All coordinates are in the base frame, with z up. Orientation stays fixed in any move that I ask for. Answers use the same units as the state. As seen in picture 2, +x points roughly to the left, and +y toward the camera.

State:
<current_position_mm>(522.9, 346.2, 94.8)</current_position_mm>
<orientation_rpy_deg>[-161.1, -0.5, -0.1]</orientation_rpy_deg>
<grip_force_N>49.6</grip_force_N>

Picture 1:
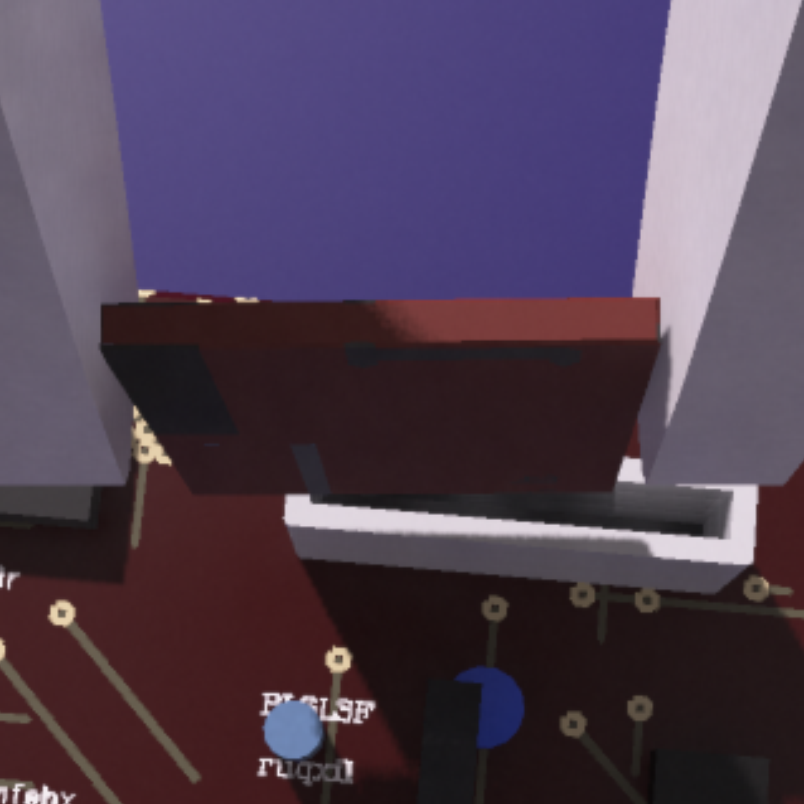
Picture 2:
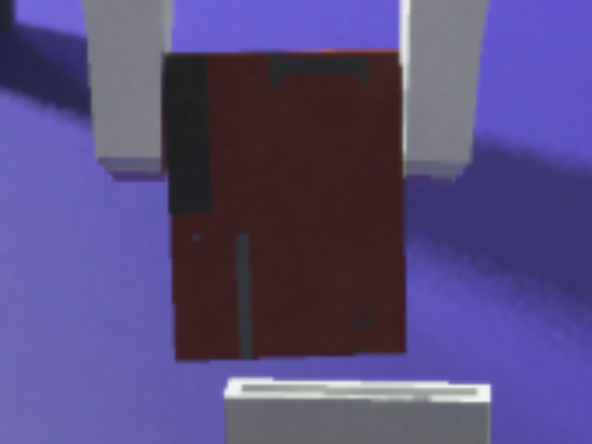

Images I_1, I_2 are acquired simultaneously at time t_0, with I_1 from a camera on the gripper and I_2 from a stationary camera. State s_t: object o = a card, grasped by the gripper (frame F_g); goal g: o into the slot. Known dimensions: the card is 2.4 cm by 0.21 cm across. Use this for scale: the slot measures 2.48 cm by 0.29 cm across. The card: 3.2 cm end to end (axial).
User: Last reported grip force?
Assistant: 49.6 N
